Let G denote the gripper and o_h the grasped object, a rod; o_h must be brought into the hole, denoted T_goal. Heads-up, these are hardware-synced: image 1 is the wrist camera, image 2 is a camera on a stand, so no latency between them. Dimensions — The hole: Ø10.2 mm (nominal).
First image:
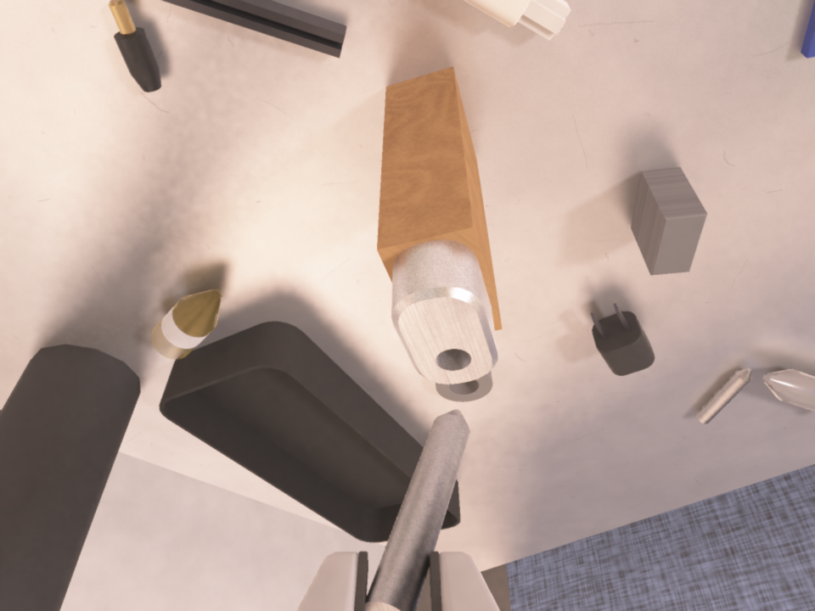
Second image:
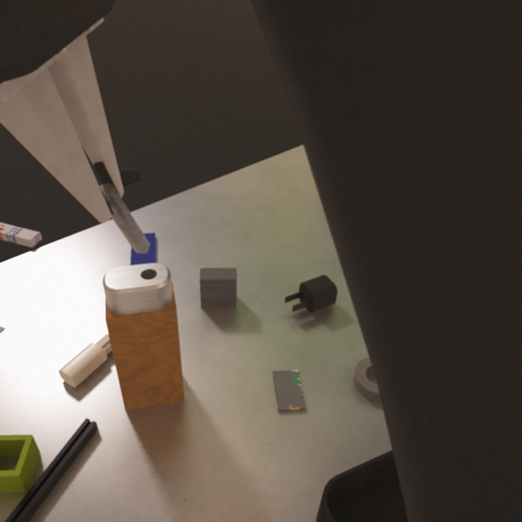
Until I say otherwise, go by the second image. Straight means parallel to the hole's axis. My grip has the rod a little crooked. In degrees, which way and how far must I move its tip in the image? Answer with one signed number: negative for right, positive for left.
16.9°

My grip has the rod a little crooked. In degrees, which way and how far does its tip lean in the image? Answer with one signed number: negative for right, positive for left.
-16.9°

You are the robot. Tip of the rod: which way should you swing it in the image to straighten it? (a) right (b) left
b

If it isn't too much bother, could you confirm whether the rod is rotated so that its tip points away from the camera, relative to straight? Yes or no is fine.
Yes

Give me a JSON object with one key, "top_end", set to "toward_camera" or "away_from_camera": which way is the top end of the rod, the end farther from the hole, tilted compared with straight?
{"top_end": "toward_camera"}
